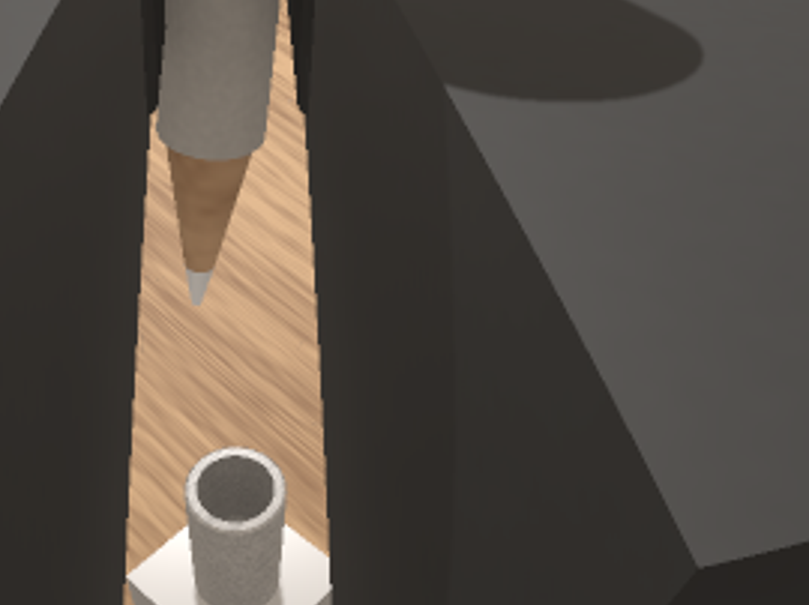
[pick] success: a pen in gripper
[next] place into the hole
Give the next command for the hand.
Swing the pen's back end 6° left and 12° to the near side, pivoting on its leading end. Move the pen 3.4 mm right and 2.8 mm to the far side. Then slide it straight in.
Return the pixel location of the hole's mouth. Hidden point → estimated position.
(235,488)
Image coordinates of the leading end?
(196,302)
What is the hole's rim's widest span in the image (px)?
78 px
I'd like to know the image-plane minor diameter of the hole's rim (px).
66 px
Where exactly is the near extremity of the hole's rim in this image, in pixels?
(237,522)
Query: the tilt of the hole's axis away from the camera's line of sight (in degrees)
26°
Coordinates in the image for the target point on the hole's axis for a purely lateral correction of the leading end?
(232,278)
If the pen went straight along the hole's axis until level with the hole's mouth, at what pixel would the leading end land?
(209,507)
